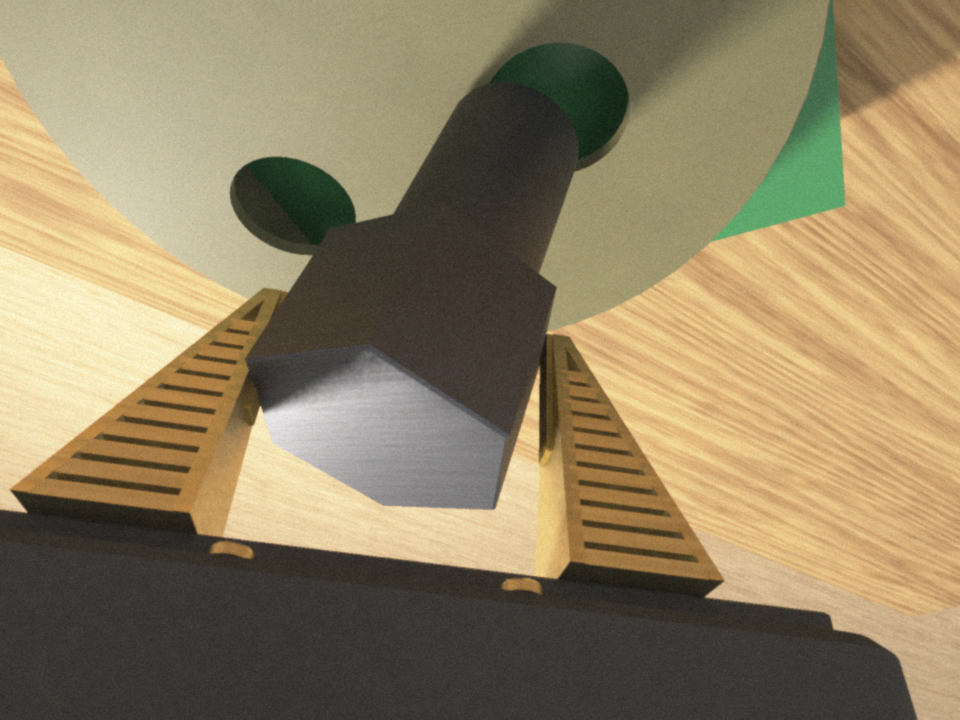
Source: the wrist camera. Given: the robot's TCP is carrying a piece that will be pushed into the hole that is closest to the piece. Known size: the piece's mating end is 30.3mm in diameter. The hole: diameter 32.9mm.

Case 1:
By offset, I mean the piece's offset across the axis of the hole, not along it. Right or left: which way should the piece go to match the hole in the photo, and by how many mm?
Right, 9.1 mm
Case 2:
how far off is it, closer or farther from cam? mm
farther, 4.1 mm
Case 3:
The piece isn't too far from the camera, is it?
Yes, it is.
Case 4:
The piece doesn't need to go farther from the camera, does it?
No, it doesn't.
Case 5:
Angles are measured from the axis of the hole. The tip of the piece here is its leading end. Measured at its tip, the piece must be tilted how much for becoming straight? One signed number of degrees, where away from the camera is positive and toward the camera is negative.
-2°
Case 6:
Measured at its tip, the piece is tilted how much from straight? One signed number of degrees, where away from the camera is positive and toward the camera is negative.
+2°
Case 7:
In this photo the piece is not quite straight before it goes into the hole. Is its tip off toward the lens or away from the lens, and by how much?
Away from the lens, 2°
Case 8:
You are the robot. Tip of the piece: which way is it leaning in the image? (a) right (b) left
a
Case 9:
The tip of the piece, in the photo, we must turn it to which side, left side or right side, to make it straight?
left
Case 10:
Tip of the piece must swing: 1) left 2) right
1
